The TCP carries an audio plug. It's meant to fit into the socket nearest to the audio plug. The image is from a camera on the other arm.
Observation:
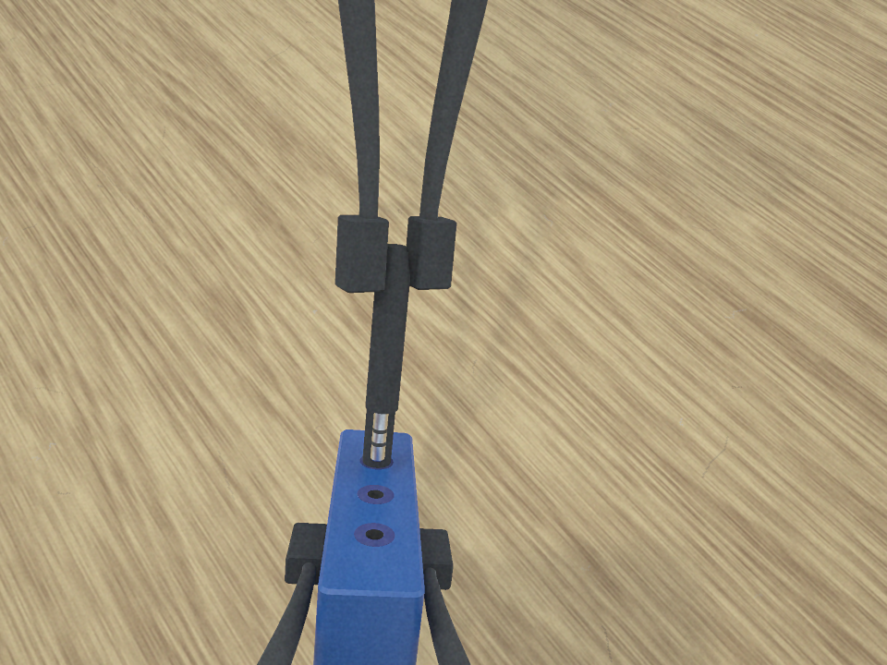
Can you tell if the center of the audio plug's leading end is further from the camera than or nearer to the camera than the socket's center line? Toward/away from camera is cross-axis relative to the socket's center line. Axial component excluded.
Nearer

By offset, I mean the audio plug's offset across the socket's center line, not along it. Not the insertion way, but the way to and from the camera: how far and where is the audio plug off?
2.2 mm too close to the camera
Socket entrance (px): (375, 494)
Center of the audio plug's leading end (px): (377, 459)
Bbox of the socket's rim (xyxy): [367, 490, 383, 498]
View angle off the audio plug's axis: 62°
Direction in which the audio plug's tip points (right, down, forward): [-0.10, 0.95, 0.29]
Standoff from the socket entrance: 11.1 mm
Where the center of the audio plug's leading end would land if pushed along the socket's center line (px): (373, 498)
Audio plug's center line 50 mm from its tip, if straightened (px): (394, 261)
